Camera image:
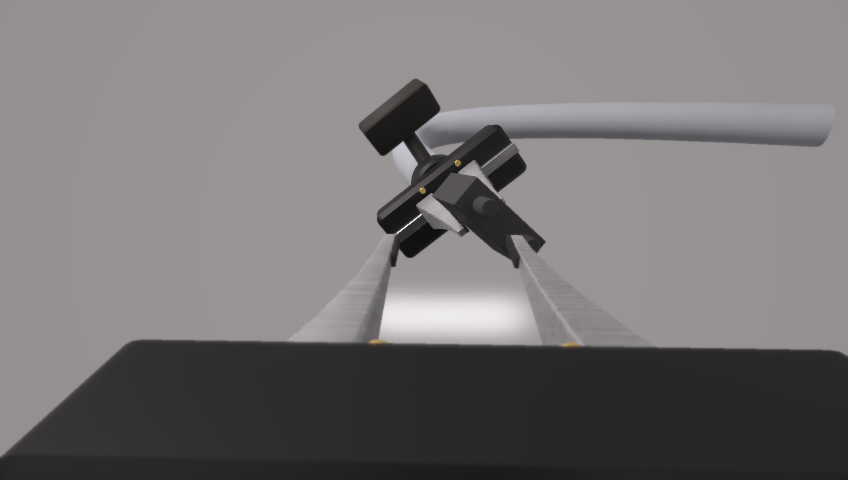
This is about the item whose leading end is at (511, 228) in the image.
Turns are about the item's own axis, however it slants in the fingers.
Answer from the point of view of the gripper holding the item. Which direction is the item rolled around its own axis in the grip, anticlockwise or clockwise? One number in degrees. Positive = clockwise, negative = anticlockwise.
11
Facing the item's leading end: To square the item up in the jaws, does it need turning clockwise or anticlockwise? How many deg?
11 degrees clockwise
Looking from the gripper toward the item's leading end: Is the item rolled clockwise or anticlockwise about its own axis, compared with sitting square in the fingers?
clockwise
